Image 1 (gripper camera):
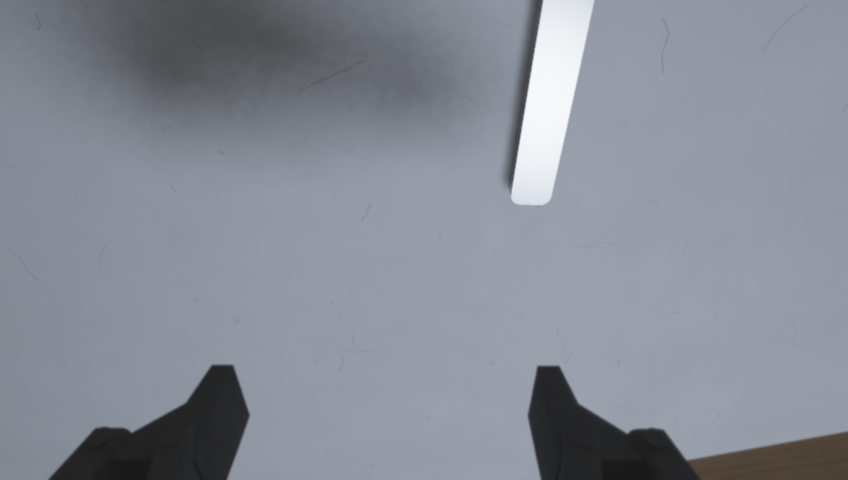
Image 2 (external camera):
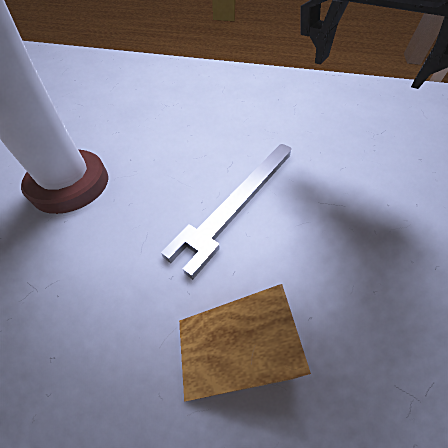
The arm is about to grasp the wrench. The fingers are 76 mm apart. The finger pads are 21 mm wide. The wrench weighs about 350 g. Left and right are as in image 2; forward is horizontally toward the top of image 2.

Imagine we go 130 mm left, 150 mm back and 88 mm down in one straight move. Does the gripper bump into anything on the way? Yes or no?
Yes
